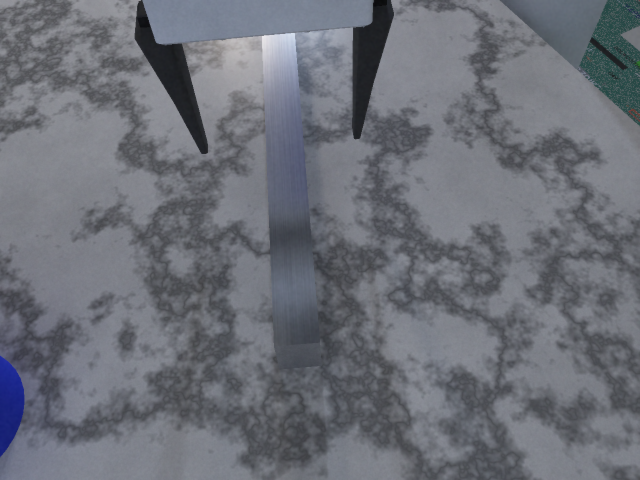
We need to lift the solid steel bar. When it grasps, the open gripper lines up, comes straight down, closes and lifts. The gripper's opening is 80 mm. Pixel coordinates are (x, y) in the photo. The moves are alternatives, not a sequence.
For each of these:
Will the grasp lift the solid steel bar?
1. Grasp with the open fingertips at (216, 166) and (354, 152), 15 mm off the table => Yes
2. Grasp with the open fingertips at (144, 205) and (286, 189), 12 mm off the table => No
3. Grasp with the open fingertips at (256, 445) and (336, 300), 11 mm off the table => No
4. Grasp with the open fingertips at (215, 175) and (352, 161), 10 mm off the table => Yes
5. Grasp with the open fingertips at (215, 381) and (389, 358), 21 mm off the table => No
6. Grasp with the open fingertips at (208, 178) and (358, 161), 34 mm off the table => No
